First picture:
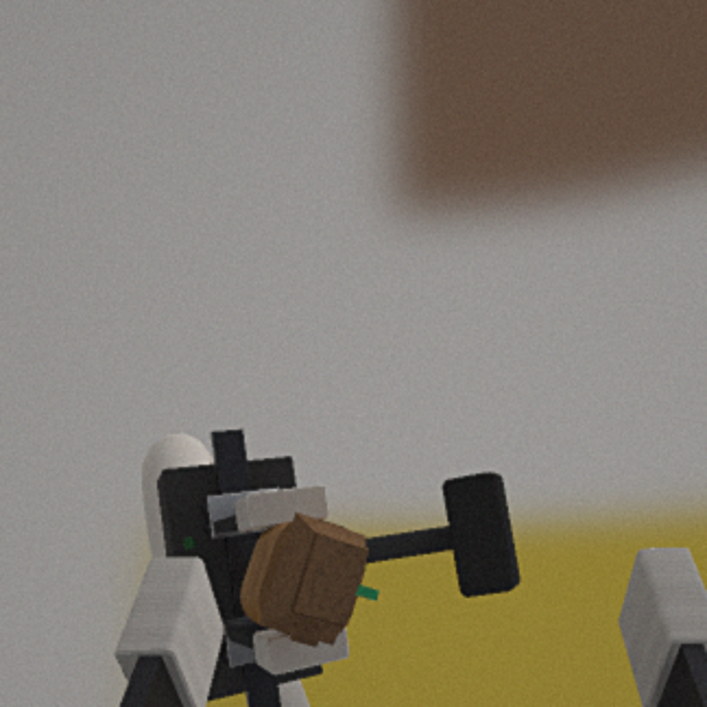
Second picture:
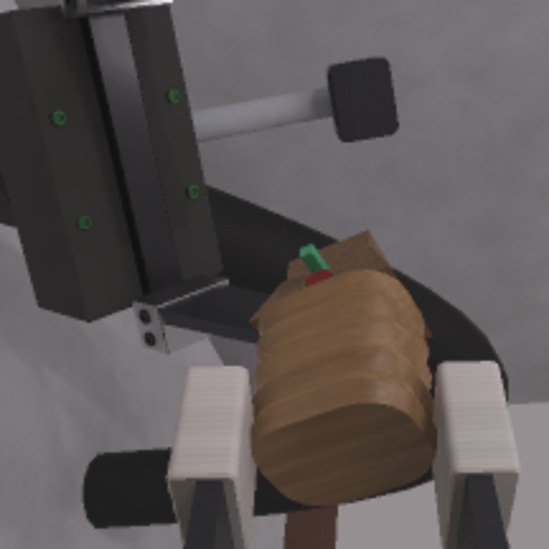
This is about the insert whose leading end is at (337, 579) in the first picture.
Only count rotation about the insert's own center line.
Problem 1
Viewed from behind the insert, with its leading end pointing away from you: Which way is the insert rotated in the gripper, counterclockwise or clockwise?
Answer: counterclockwise
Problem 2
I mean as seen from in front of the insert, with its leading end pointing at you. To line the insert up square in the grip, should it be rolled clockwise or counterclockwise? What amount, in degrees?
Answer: counterclockwise, 26°
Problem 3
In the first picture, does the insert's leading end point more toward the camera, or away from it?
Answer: toward
